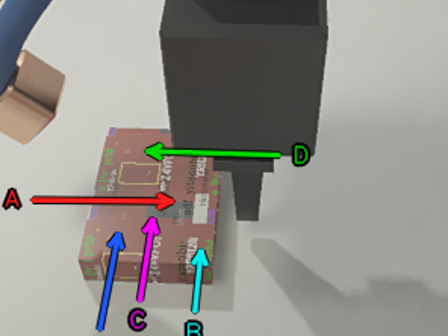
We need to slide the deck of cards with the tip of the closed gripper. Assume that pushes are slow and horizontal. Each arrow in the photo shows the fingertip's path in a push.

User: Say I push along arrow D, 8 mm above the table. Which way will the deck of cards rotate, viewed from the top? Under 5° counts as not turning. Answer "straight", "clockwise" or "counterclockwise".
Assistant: counterclockwise
